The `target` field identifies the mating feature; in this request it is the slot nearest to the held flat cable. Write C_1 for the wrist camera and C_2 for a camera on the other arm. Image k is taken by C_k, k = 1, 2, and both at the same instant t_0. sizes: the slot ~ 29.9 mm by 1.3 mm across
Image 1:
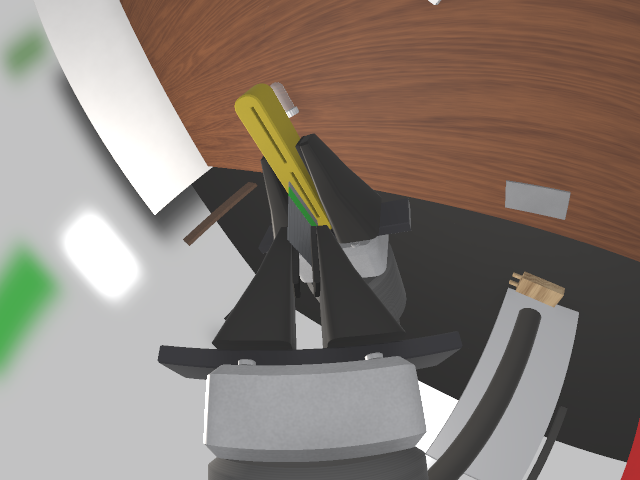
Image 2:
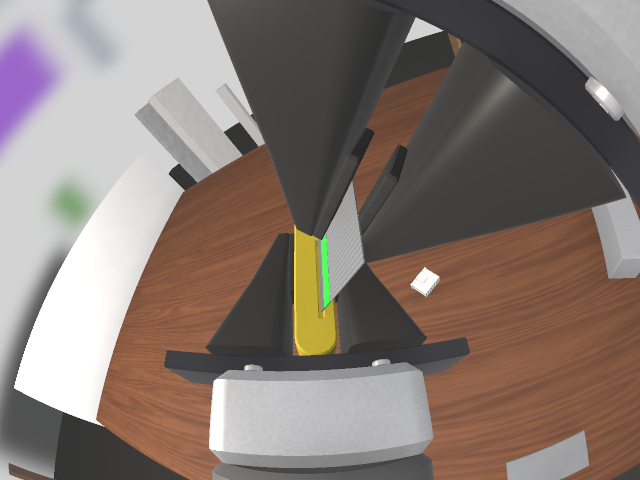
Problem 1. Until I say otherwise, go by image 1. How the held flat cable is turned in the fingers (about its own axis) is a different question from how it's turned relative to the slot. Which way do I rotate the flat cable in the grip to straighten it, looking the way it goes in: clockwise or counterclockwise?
clockwise
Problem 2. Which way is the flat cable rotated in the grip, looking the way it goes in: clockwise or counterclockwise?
counterclockwise
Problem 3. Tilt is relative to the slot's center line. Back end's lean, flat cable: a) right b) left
a
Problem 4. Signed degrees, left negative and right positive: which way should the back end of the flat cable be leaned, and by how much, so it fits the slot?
-14°
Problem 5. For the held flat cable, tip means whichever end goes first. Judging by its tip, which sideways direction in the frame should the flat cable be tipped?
Right
